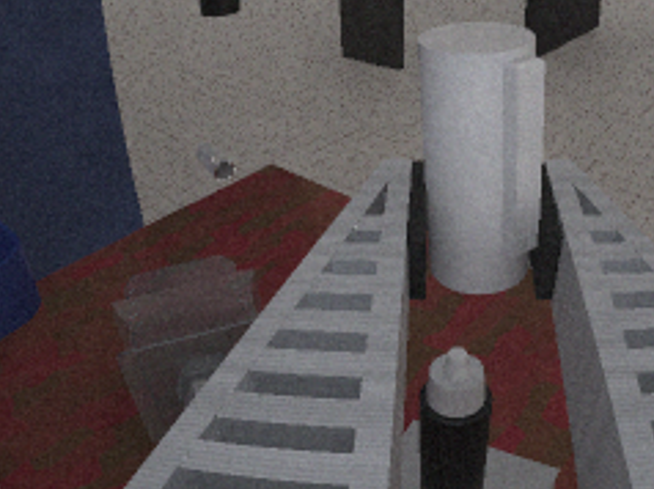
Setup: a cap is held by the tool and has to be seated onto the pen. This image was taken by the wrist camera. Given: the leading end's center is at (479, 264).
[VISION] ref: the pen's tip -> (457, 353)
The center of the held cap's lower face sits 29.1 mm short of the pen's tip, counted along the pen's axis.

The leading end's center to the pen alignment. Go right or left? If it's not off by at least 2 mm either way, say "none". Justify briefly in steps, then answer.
Leading end at (479, 264), pen at (457, 353)
Gap along the axis ≈ 29.1 mm
Pushed straight on, it lands at (471, 396)
Its miss has a component of 16.0 px right
Scale that way ≈ 5.54 px/mm
Offset = 16.0 / 5.54 = 2.9 mm
So: Left

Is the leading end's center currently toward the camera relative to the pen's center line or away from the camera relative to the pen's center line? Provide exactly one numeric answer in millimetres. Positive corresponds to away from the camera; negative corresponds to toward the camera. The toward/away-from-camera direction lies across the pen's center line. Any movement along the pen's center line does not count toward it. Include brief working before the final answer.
Leading end at (479, 264), pen at (457, 353)
Gap along the axis ≈ 29.1 mm
Pushed straight on, it lands at (471, 396)
Its miss has a component of 42.5 px toward the camera
Scale that way ≈ 3.92 px/mm
Offset = 42.5 / 3.92 = 10.8 mm
So: -10.8

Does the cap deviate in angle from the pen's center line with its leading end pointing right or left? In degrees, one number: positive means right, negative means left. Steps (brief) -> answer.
Leading end at (479, 264)
30 mm back along its center line: (477, 69)
If it were straight, that would be at (488, 69)
The difference has a component of 11.5 px left
At about 8.0 px/mm, that's 11.5 / 8.0 = 1.4 mm
Its upper end leans asin(1.4 / 30) = 3° that way, so its leading end points right
So: 3

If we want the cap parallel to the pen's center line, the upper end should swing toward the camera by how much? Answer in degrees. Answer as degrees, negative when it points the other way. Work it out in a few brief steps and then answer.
If it were straight, the cap would be seen about 54° from end-on
It's seen about 53° from end-on
Its upper end leans 54 - 53 = 1° toward the camera, so its leading end points away from the camera
So: -1

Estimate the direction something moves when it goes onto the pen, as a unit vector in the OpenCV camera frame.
[-0.01, 0.91, 0.41]

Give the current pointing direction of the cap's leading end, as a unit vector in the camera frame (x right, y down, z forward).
[0.04, 0.91, 0.41]

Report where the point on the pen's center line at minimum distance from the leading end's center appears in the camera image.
(462, 224)

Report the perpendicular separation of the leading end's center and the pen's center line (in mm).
11.2 mm
